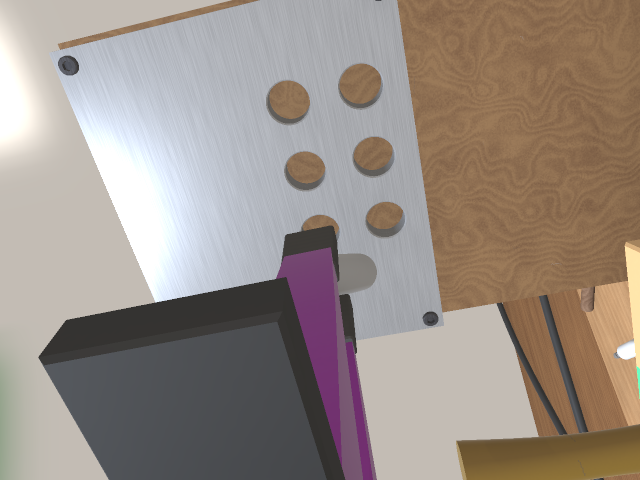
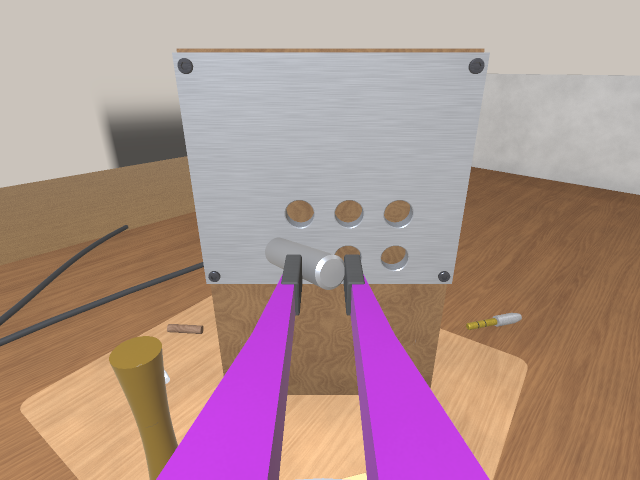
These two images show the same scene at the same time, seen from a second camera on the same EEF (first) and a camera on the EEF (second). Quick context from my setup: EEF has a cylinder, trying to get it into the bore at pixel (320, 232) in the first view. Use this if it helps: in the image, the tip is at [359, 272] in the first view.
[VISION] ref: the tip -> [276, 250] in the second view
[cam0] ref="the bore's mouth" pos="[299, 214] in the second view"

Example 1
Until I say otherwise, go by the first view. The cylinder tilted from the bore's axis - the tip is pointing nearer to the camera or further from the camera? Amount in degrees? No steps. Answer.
further, 28°
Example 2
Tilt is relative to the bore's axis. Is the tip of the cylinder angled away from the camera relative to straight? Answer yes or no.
yes
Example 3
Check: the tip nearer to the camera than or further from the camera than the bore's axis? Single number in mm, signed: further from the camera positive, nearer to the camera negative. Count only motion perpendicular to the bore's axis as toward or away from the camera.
8
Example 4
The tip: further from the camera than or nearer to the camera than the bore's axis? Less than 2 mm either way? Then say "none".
further
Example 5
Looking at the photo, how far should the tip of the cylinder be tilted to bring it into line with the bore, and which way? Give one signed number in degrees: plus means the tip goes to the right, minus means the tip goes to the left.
-18°
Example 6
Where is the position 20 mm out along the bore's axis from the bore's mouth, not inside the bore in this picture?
[319, 256]
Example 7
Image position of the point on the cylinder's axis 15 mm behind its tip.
[348, 273]
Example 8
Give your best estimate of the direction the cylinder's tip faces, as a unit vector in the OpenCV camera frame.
[0.35, 0.02, 0.94]
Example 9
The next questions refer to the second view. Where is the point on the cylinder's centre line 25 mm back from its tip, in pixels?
[298, 259]
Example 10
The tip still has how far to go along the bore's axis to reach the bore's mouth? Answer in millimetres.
18 mm
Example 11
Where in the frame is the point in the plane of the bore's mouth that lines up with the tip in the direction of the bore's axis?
[280, 236]
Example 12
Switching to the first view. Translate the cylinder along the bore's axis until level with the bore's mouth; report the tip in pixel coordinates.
[357, 250]
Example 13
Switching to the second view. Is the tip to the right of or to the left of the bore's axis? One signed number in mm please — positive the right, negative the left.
-8
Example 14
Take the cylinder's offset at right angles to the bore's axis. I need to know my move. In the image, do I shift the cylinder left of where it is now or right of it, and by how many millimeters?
Right of it, 8 mm
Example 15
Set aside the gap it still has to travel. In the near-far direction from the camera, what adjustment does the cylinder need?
Move it nearer the camera.
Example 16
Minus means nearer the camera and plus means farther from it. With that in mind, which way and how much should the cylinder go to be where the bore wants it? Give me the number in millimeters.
-15 mm
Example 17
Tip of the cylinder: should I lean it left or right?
Right.
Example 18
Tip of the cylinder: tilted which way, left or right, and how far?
26° to the left
